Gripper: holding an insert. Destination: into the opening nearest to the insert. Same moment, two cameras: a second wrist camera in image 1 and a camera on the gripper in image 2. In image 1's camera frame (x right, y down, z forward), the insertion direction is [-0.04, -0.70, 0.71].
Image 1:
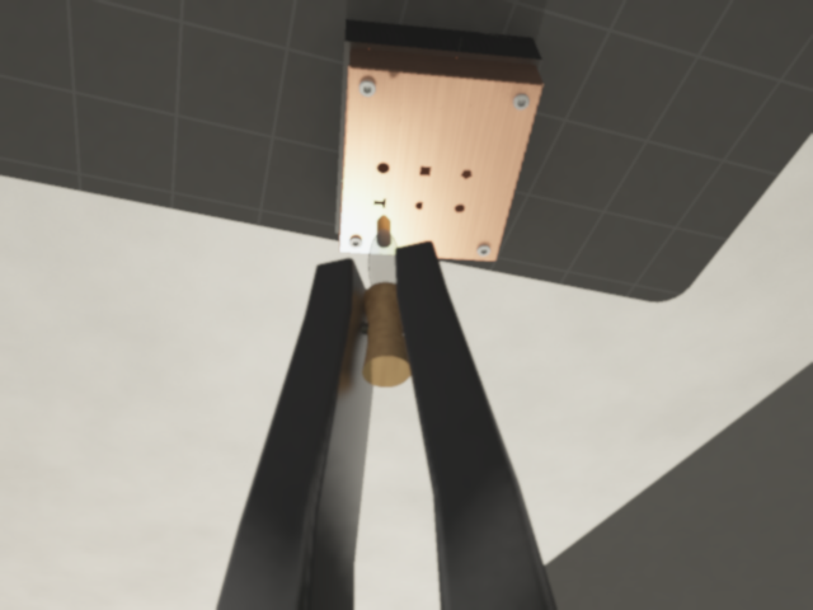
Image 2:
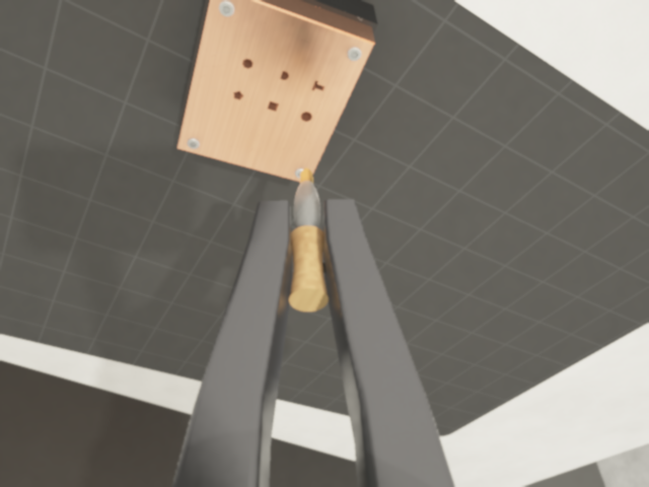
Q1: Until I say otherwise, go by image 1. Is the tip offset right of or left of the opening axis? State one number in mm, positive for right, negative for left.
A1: -0.3
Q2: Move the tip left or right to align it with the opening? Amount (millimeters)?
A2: 0.3 mm right
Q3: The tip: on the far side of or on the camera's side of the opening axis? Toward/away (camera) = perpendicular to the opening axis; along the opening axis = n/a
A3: camera's side
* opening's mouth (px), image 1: (383,168)
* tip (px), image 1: (383,217)
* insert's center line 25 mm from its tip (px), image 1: (384,277)
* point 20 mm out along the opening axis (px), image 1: (384,206)
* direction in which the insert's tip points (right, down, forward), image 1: [-0.04, -0.70, 0.71]
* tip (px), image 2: (306,170)
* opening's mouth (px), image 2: (306,116)
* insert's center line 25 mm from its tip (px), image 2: (307,221)
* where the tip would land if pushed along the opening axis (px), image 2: (305,122)
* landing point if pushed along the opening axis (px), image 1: (381,160)
